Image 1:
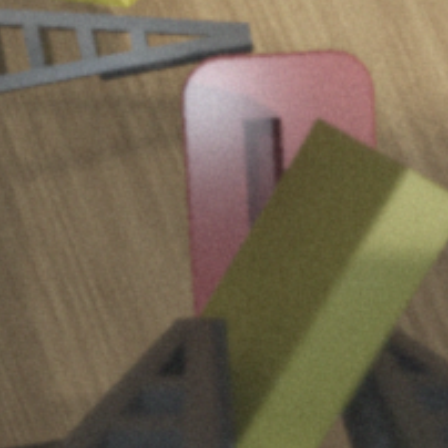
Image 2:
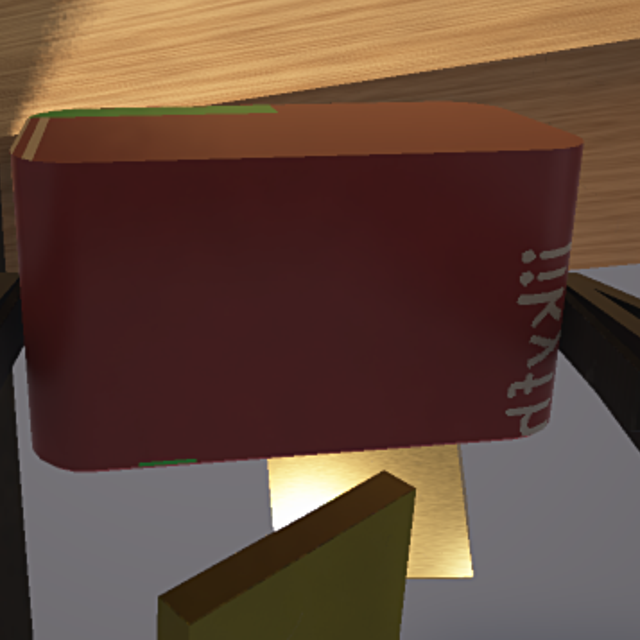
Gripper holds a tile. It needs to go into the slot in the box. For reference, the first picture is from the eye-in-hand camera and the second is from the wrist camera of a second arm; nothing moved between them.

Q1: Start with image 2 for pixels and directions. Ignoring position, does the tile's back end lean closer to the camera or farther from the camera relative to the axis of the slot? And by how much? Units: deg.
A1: 1° closer

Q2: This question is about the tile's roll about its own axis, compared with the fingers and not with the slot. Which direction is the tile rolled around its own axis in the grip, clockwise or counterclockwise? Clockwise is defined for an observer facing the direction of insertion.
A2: Clockwise

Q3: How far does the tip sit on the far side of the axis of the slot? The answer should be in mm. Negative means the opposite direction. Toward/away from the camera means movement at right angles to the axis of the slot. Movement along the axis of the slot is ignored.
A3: -1.8

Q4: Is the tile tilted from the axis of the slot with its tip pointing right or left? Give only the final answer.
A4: Right

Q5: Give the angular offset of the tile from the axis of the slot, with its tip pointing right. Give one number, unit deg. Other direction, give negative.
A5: 2

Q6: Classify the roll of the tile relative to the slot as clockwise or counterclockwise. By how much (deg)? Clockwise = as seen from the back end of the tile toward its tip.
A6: 33° clockwise
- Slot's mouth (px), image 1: [269, 245]
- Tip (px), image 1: [261, 249]
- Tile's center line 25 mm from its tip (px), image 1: [271, 281]
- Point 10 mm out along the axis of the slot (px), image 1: [272, 253]
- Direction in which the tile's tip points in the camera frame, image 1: [0.01, -0.15, 0.99]
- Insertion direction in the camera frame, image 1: [0.01, -0.11, 0.99]
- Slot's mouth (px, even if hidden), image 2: [282, 400]
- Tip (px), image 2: [300, 535]
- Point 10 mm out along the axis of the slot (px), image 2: [281, 460]
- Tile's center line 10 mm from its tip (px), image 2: [296, 591]
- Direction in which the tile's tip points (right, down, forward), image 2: [0.04, -0.96, -0.27]
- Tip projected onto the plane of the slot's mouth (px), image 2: [304, 407]
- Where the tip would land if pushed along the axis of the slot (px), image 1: [255, 231]

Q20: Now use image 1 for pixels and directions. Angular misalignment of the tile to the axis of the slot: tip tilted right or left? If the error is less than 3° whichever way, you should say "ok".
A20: ok
